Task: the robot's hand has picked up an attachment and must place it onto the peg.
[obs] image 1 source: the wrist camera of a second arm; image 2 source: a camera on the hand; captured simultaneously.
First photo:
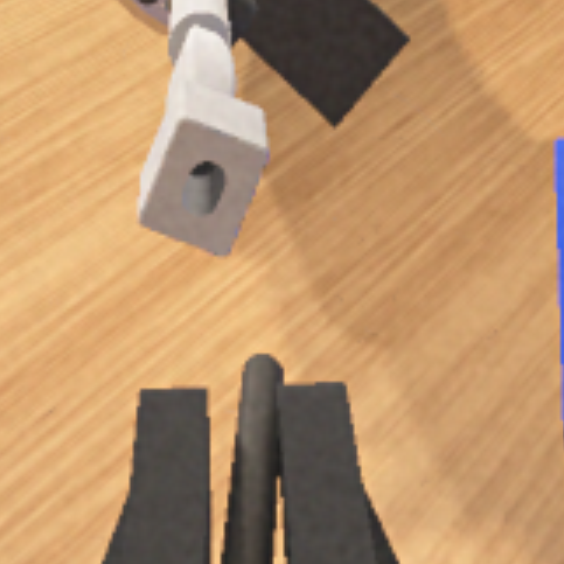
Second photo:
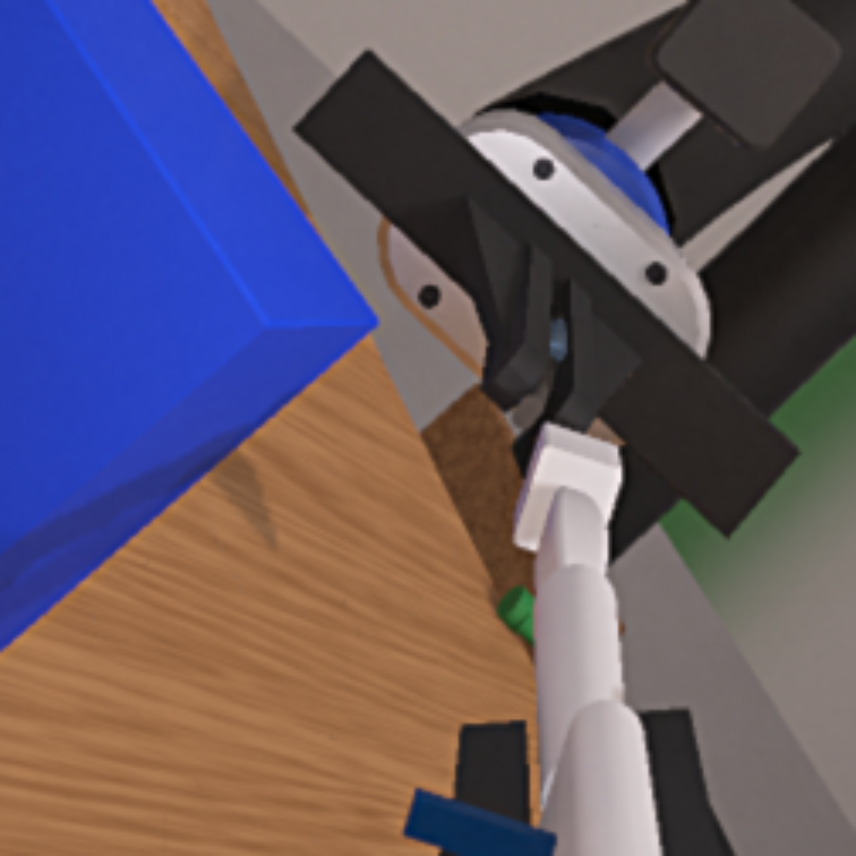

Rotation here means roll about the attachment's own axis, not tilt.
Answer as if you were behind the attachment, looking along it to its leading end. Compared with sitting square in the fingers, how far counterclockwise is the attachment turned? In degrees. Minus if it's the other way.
-21
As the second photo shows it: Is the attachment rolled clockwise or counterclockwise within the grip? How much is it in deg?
21 degrees clockwise
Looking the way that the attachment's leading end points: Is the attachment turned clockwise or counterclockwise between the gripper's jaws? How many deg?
21 degrees clockwise
